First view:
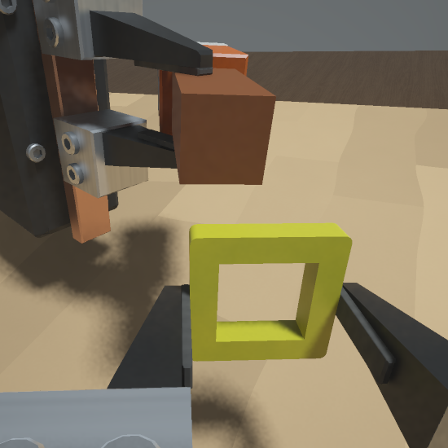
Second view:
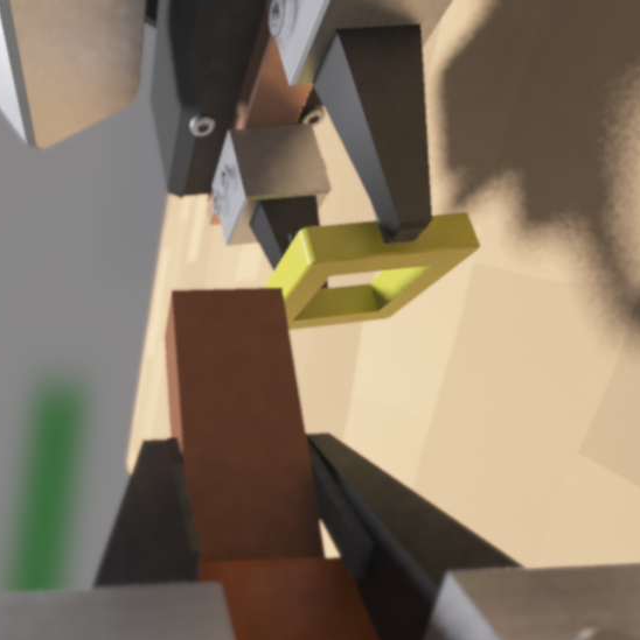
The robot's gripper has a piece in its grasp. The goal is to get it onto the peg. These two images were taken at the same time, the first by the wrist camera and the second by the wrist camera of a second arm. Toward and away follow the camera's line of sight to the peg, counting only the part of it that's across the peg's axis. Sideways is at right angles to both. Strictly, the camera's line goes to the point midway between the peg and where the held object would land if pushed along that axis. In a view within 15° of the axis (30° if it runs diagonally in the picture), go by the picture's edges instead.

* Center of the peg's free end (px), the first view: (225, 142)
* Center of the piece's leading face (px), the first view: (258, 286)
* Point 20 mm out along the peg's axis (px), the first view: (257, 201)
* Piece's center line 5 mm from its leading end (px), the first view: (264, 303)
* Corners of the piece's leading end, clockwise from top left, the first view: (189, 223), (339, 222), (315, 337), (189, 340)
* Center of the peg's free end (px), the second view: (217, 314)
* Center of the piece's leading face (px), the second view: (356, 295)
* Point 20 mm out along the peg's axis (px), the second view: (204, 193)
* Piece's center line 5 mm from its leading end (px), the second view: (348, 266)
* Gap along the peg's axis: 6 mm
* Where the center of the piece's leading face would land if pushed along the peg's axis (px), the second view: (365, 332)
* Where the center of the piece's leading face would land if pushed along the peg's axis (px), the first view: (250, 265)
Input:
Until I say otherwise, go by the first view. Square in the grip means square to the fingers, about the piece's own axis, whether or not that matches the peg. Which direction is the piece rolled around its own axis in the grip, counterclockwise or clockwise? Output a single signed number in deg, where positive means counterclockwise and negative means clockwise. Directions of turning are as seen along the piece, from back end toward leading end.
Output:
0
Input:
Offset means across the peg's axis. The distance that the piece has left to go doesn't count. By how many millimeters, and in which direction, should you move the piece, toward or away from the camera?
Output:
24 mm toward the camera
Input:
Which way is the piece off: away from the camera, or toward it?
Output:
away
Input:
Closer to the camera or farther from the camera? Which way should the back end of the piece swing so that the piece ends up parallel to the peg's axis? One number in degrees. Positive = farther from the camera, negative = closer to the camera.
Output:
7
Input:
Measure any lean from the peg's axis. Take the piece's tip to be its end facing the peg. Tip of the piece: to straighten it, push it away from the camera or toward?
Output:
Toward
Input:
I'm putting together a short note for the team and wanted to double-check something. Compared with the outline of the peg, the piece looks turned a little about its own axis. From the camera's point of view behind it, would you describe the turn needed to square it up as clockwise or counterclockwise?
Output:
Clockwise
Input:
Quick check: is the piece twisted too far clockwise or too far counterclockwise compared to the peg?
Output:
counterclockwise
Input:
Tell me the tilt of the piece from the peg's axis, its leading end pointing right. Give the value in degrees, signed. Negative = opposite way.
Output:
0
